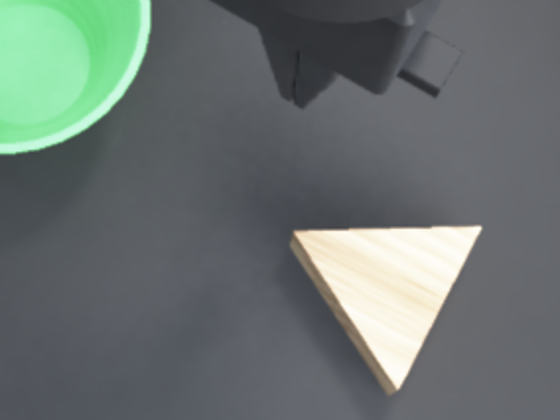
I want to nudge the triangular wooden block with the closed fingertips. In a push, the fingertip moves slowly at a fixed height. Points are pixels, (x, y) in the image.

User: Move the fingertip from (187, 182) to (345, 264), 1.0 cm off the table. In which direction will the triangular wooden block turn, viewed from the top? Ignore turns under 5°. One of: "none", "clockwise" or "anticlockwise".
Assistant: none
